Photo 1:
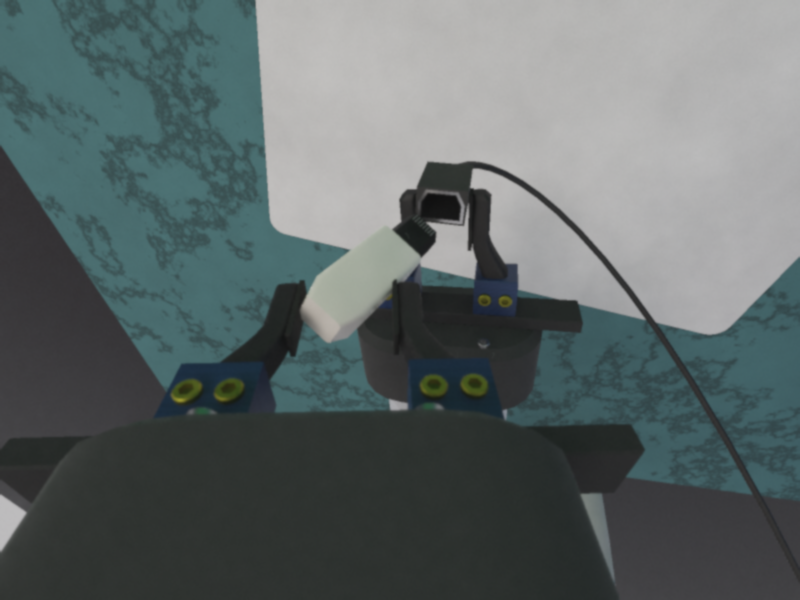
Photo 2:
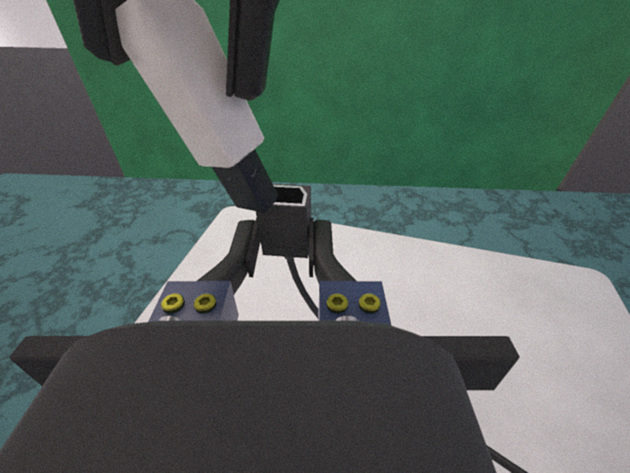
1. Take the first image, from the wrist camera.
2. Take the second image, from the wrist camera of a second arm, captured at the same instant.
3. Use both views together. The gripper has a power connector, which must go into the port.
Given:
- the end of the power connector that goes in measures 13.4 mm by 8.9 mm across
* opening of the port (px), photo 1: [440, 206]
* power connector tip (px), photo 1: [420, 230]
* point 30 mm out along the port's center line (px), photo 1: [427, 253]
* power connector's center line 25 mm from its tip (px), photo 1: [381, 265]
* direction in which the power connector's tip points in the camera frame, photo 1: [0.52, -0.54, 0.66]
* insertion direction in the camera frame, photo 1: [0.21, -0.62, 0.76]
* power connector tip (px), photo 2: [259, 202]
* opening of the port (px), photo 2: [283, 194]
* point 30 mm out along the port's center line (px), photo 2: [276, 104]
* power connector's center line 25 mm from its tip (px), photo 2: [218, 128]
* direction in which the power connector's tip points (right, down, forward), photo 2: [0.33, 0.72, 0.61]
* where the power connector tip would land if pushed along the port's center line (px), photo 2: [260, 208]
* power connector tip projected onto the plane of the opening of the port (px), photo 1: [422, 227]

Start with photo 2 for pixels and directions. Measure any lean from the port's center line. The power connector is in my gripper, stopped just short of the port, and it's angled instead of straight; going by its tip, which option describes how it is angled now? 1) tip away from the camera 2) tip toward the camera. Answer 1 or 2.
2

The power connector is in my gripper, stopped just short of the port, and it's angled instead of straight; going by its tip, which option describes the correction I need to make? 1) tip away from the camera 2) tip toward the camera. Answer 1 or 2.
1

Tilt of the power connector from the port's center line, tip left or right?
right

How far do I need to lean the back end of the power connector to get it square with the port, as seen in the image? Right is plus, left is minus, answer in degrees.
19°

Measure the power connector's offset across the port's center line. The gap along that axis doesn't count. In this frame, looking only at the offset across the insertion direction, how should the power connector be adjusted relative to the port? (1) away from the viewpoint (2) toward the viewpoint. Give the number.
1

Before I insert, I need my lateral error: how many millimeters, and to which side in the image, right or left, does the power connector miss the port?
8.1 mm, left

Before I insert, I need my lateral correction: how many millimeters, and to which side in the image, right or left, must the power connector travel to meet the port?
8.1 mm, right

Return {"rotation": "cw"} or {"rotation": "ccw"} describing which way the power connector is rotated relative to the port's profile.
{"rotation": "cw"}
